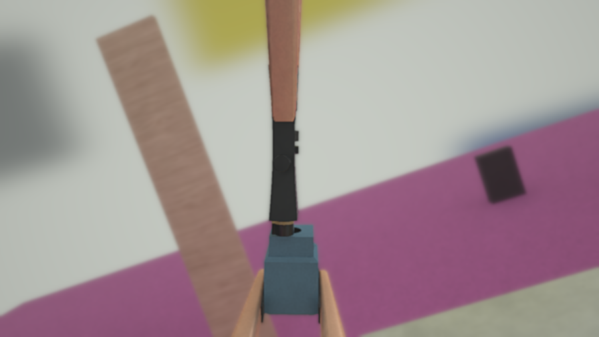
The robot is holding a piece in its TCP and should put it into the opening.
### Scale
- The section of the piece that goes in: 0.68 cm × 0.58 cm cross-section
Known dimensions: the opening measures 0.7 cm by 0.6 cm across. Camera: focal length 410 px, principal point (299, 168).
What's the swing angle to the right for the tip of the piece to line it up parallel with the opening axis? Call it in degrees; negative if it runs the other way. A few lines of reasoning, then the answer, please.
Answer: Tip at (284, 234)
30 mm back along its center line: (284, 135)
If it were straight, that would be at (283, 135)
The difference has a component of 0.3 px to the right
At about 3.4 px/mm, that's 0.3 / 3.4 = 0.1 mm
Its rear end leans asin(0.1 / 30) = 0° that way
Answer: 0
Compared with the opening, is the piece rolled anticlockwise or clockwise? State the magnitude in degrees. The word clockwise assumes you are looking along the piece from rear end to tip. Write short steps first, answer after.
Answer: Across its tip, its midline runs from (273, 234) to (295, 234)
Matched to the opening, that would run from (273, 234) to (295, 234)
So it's rolled about 0°
Answer: 0 degrees
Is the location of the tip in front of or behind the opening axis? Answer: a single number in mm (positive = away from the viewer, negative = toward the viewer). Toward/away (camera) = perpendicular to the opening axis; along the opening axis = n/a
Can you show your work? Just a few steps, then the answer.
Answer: Tip at (284, 234), opening at (292, 230)
Gap along the axis ≈ 0.9 mm
Pushed straight in, it lands at (284, 237)
Its miss has a component of 6.9 px toward the viewer
Scale that way ≈ 1.12 px/mm
Offset = 6.9 / 1.12 = 6.2 mm
Answer: -6.2
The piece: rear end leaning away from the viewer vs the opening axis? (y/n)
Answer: Yes
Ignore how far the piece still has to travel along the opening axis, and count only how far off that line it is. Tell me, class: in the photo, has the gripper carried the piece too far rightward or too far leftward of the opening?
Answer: It has carried it too far leftward.
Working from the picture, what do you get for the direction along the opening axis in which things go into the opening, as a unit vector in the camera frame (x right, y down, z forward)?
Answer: [0.00, 0.98, 0.19]
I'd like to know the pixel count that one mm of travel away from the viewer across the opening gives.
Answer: 1.1
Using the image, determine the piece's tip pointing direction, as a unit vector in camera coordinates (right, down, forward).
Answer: [0.00, 1.00, 0.07]
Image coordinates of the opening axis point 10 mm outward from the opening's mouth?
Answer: (292, 199)
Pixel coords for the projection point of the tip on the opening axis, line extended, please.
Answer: (292, 227)
